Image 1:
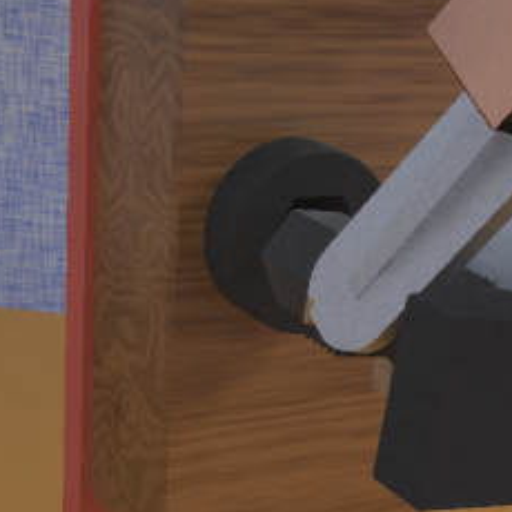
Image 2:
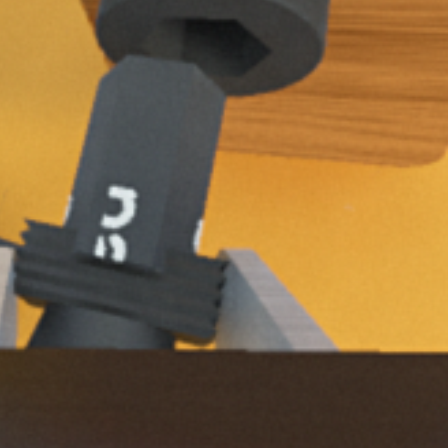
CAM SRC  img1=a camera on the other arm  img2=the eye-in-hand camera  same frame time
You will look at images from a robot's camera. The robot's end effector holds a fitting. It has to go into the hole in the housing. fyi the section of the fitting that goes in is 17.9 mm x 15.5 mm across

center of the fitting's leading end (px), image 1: [307, 256]
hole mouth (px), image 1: [315, 244]
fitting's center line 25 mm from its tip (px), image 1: [389, 303]
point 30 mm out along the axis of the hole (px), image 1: [421, 295]
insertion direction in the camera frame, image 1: [-0.60, -0.36, 0.72]
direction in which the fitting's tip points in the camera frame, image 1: [-0.56, -0.37, 0.74]
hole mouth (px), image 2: [204, 49]
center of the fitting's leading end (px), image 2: [162, 84]
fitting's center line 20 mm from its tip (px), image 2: [132, 219]
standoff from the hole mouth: 5.6 mm
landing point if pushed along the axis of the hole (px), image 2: [168, 48]
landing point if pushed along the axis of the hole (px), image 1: [288, 247]
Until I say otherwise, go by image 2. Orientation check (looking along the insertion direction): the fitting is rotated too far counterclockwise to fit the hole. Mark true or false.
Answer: False
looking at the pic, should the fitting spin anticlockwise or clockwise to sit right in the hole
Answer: anticlockwise
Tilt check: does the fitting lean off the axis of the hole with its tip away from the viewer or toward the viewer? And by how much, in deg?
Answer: 1 deg toward
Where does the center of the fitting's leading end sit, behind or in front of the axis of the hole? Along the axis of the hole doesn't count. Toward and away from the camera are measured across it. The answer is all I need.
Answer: behind
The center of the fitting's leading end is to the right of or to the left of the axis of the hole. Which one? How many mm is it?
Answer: 4.9 mm left
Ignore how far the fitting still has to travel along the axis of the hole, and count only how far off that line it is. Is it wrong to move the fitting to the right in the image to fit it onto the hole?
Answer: No
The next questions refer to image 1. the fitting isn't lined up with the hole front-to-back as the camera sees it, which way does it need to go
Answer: back, away from the camera
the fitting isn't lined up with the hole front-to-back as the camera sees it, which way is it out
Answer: forward, toward the camera
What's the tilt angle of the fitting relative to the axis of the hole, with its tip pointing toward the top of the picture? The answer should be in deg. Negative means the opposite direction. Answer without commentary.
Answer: 1
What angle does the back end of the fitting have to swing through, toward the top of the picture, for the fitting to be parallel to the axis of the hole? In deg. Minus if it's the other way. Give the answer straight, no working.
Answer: 1
